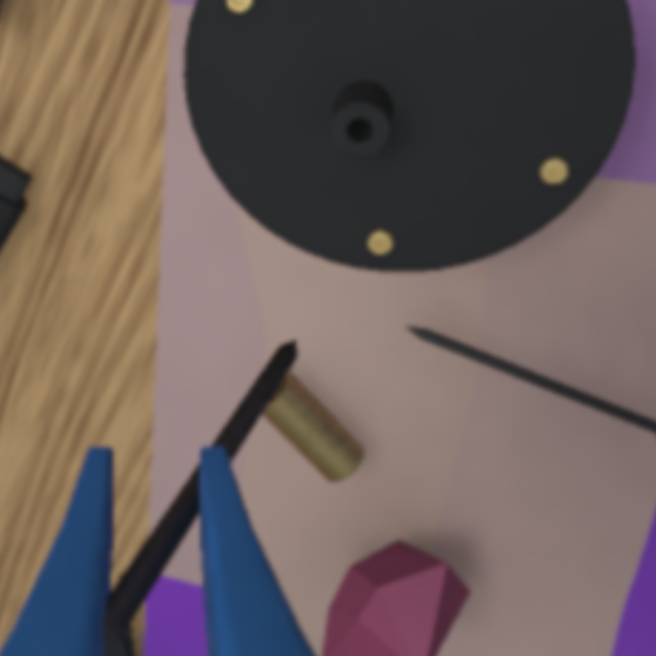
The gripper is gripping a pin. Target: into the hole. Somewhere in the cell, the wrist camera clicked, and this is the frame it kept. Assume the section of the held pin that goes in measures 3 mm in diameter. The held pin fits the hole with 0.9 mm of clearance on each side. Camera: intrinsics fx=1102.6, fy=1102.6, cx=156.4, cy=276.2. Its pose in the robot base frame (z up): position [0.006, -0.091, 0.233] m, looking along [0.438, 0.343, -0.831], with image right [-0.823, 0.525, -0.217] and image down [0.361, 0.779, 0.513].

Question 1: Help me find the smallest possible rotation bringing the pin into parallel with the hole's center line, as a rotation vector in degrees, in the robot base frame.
[-14, -1, 0]
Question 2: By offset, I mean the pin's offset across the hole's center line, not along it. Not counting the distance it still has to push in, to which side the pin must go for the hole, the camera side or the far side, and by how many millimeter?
To the camera side, 1.3 mm.
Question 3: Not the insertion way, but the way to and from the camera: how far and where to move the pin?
1.3 mm closer to the camera
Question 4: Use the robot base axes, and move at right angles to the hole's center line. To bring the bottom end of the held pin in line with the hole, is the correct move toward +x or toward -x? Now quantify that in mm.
-x, 4.1 mm
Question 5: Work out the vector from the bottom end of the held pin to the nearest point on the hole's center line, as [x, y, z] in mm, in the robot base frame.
[-4.1, 1.4, 0.0]
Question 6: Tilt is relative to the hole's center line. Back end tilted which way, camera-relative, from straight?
Toward the camera.
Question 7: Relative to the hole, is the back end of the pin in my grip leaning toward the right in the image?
No
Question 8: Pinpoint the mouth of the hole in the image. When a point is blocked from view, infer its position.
[359, 131]
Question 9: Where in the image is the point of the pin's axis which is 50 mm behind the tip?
[169, 532]
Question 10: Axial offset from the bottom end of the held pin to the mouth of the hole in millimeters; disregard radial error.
69.7 mm
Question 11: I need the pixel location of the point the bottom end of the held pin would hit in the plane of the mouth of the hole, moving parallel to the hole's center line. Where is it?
[336, 134]
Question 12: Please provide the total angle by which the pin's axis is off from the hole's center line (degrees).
14°
